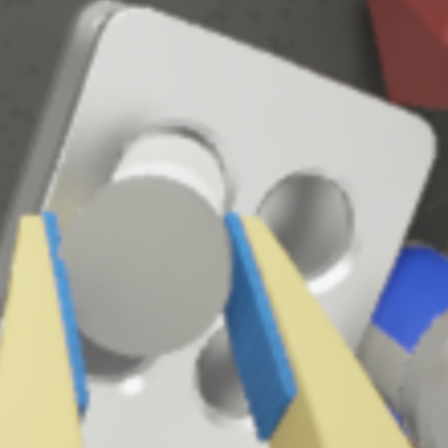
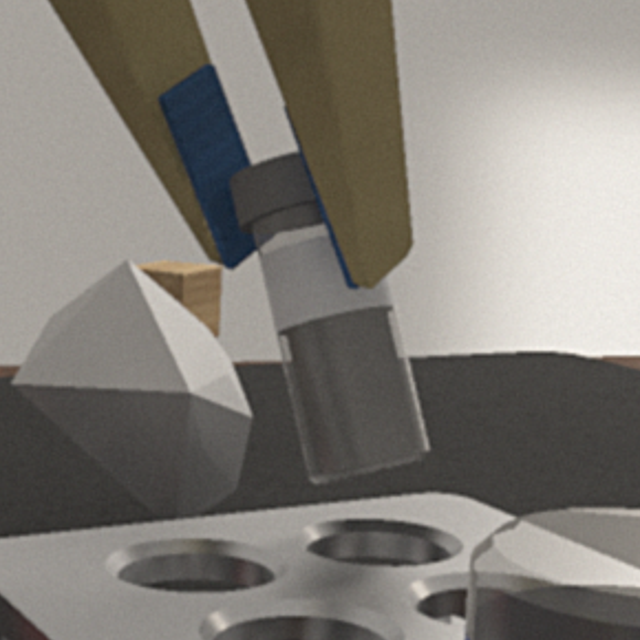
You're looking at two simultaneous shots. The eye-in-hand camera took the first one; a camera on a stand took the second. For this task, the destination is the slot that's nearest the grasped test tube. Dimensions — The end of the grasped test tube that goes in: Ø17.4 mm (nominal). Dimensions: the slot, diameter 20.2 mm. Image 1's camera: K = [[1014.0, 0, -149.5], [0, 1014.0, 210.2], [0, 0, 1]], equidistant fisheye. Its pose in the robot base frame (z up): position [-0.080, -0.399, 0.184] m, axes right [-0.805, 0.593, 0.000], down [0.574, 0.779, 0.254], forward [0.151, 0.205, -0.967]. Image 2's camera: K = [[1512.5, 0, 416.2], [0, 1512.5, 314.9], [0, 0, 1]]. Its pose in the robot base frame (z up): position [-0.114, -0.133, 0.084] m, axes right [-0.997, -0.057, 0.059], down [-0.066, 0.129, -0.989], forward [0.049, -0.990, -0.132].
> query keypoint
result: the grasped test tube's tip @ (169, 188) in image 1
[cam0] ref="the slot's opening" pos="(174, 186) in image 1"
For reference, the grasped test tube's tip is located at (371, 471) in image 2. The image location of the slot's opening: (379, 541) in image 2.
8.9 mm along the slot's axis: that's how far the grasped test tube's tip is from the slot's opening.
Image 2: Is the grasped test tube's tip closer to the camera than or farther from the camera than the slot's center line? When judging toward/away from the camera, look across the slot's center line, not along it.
Farther
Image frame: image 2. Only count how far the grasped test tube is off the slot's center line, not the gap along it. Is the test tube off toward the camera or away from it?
away
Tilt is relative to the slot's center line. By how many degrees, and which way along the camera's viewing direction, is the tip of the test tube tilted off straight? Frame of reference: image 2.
14° toward the camera
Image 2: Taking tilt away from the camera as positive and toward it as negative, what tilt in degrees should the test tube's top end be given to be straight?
-14°
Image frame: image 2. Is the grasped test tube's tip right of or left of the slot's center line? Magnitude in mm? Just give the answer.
Left, 1.7 mm
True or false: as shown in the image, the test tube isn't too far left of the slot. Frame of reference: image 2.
False
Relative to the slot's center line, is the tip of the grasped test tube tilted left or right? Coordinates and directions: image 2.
Right
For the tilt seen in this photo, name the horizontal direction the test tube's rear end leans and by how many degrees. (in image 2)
Left, 16°
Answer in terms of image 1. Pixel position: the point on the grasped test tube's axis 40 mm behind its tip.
(146, 262)
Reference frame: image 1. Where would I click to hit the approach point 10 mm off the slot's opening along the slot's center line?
(193, 201)
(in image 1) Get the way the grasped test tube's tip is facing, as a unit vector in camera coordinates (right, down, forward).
[0.37, -0.24, 0.90]
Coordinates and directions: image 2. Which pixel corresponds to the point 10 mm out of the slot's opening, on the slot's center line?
(383, 471)
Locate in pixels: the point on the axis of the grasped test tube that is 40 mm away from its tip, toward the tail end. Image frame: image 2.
(307, 198)
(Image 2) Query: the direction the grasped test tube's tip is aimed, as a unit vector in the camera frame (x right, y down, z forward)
[0.23, 0.97, -0.10]
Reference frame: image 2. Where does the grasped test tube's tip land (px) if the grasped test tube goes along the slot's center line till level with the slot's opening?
(367, 532)
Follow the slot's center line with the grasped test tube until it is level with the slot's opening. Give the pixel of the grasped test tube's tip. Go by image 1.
(153, 176)
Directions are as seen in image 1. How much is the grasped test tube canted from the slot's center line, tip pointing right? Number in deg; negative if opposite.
21
